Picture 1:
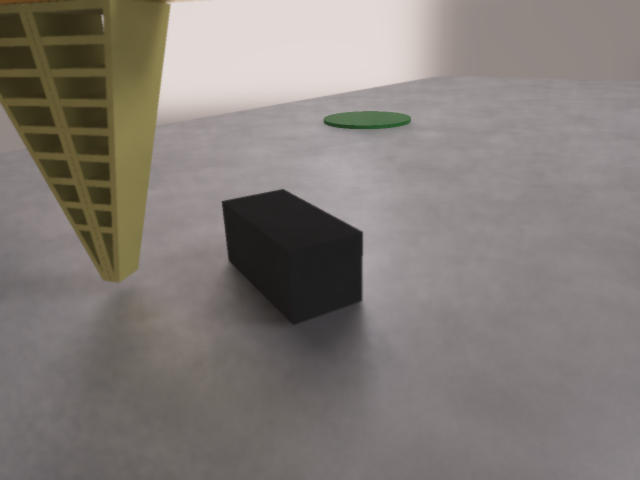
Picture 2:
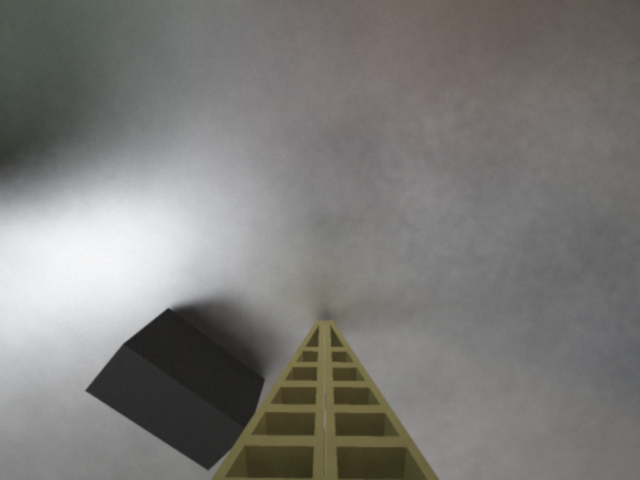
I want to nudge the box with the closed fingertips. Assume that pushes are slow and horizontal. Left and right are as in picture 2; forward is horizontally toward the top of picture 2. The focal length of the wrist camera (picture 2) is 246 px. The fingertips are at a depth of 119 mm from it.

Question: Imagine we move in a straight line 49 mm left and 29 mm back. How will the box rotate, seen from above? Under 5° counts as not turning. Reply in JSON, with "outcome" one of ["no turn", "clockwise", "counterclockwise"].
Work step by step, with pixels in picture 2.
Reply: The push goes from (324, 331) to (227, 380).
In picture 2, it goes mostly left.
The center of mass is at (187, 384). Projected to the push's height, it's at (196, 370).
The push's line passes below the center of mass.
Pushing left, below the center of mass, turns it clockwise.
Answer: {"outcome": "clockwise"}

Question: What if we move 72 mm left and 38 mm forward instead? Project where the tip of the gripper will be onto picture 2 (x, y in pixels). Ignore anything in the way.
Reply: (166, 255)

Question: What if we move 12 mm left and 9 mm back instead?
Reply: (300, 347)

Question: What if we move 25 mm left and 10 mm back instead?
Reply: (274, 348)

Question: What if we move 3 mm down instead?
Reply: (324, 328)
